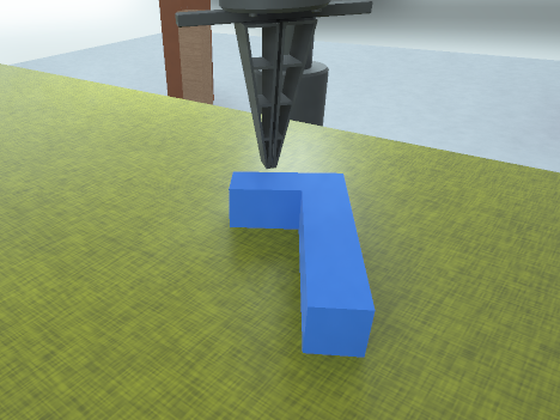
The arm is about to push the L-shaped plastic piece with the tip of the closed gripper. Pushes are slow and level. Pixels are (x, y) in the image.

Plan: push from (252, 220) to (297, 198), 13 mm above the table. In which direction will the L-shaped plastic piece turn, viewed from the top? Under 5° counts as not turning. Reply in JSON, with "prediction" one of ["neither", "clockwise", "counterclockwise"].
{"prediction": "clockwise"}
